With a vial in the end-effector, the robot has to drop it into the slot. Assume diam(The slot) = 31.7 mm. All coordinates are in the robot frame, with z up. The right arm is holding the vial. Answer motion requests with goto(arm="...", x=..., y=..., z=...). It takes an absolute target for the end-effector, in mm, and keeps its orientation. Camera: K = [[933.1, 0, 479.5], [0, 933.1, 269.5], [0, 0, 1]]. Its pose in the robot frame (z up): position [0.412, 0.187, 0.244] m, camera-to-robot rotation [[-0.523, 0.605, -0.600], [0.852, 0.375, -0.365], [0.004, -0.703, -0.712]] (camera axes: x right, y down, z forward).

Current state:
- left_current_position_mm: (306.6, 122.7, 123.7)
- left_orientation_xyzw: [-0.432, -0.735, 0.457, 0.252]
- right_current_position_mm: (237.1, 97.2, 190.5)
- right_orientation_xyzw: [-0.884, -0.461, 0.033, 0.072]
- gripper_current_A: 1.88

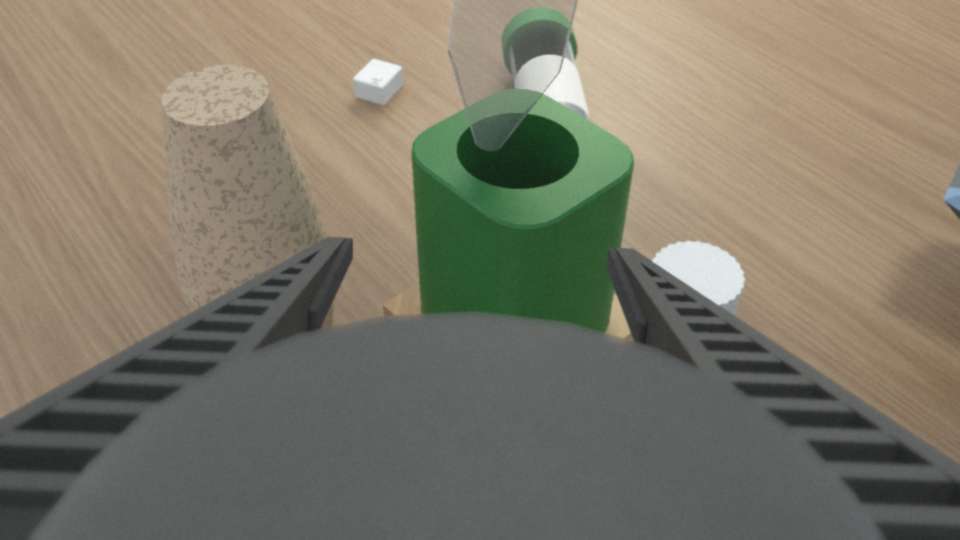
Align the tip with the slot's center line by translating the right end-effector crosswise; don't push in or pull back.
goto(arm="right", x=231.8, y=102.9, z=190.5)
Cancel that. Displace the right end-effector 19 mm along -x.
goto(arm="right", x=218.1, y=97.2, z=190.5)
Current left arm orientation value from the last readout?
[-0.432, -0.735, 0.457, 0.252]
